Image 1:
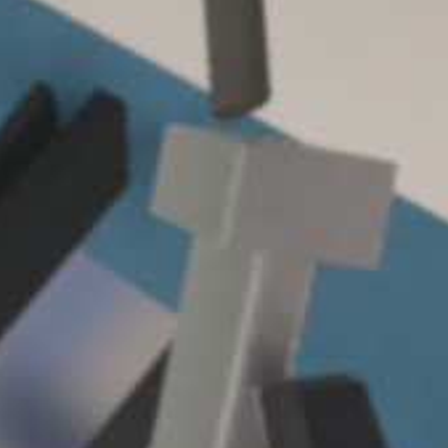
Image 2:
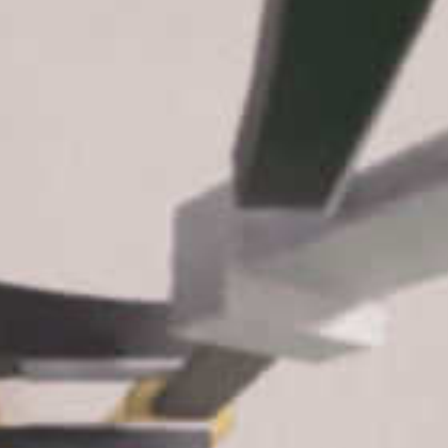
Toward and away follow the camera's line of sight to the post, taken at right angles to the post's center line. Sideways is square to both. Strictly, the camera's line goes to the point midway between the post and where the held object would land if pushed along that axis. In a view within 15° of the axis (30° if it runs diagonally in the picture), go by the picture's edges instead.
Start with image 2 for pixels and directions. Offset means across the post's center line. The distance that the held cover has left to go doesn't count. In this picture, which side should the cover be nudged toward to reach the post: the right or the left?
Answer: It should be nudged toward the right.

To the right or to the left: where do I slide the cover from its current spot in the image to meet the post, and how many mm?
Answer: To the right, 4 mm

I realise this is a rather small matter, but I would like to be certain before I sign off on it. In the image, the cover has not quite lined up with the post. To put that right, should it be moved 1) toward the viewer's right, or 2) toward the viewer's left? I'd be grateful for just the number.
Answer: 1

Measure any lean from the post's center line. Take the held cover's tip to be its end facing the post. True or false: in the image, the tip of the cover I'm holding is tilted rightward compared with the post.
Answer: False

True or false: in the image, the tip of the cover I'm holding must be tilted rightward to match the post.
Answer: True

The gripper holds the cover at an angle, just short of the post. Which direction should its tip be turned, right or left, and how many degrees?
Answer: Right, 17 degrees
